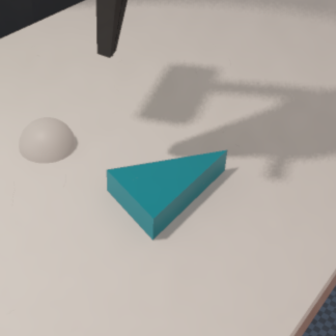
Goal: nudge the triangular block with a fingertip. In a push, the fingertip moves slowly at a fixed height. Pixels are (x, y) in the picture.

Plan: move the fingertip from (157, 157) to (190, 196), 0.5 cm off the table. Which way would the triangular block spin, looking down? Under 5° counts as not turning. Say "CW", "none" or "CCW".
CW
